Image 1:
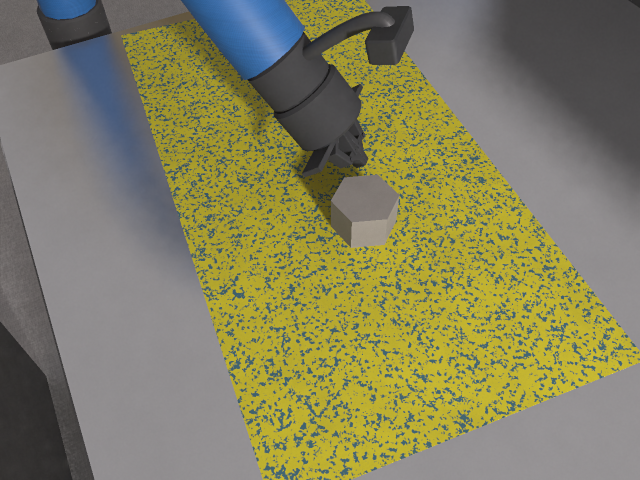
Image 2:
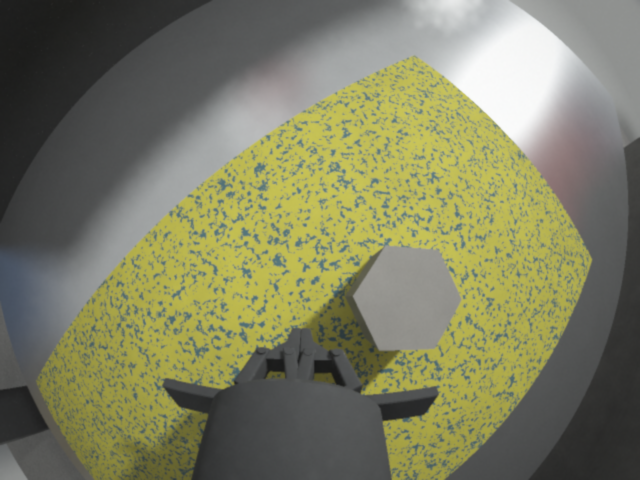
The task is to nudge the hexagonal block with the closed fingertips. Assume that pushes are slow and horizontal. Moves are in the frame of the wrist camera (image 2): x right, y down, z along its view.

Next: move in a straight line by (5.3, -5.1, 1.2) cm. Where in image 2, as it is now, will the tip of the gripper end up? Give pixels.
(383, 253)

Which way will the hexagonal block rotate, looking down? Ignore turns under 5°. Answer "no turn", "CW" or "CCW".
CW
